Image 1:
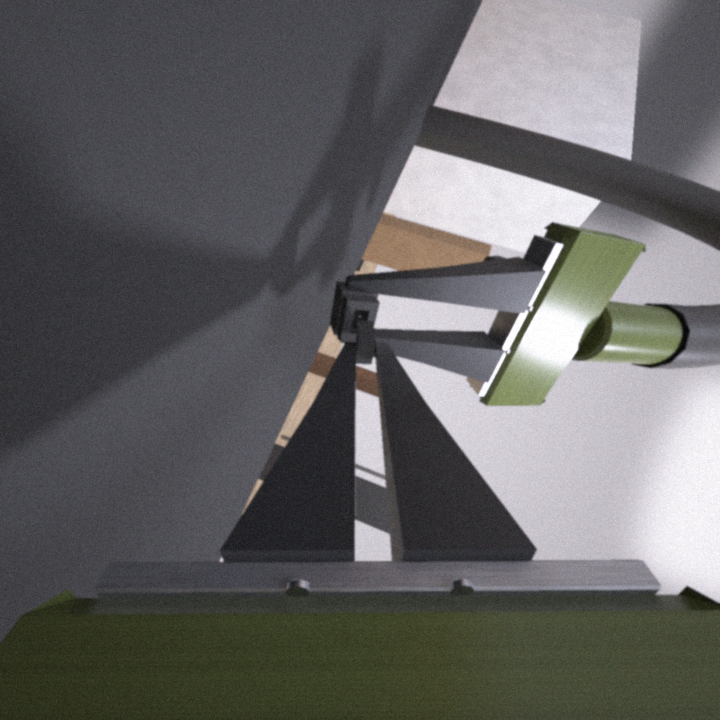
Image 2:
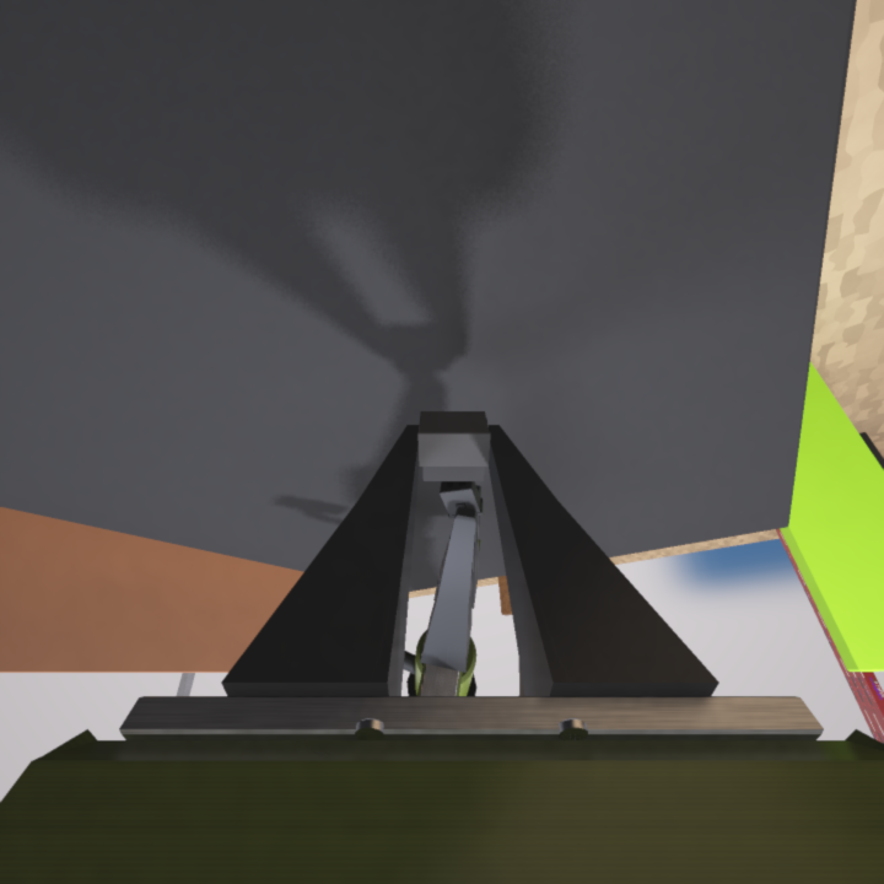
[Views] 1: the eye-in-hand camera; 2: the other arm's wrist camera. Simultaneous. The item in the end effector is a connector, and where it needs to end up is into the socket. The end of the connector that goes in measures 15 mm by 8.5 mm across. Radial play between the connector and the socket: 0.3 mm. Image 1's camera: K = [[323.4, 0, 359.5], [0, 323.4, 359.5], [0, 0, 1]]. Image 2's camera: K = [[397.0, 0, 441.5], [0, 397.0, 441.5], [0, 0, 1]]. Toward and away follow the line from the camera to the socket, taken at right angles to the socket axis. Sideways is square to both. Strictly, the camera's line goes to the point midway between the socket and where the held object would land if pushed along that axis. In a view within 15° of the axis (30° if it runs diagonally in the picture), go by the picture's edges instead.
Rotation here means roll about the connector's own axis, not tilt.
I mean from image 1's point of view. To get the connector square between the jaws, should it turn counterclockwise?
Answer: Yes

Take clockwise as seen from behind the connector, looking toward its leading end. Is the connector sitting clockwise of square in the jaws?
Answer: Yes

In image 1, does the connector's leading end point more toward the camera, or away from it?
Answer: Away

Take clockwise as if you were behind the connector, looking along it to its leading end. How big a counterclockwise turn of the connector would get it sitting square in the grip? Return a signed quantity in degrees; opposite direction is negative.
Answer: 5
